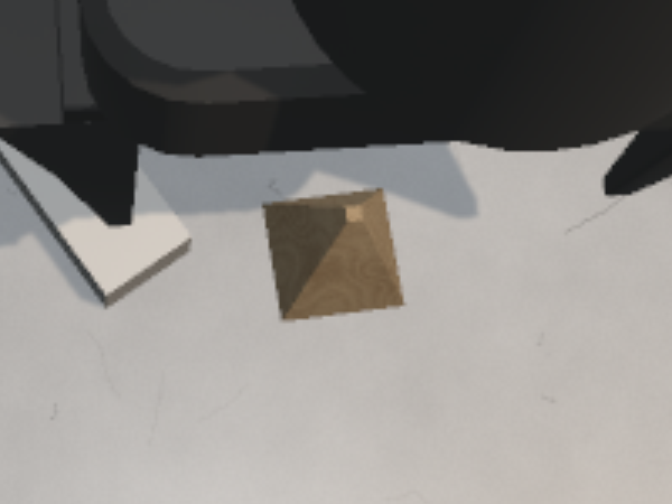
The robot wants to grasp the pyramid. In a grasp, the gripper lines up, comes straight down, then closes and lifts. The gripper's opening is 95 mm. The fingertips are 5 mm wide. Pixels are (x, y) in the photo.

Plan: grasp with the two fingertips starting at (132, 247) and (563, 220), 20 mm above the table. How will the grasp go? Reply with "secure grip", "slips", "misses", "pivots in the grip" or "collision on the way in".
secure grip
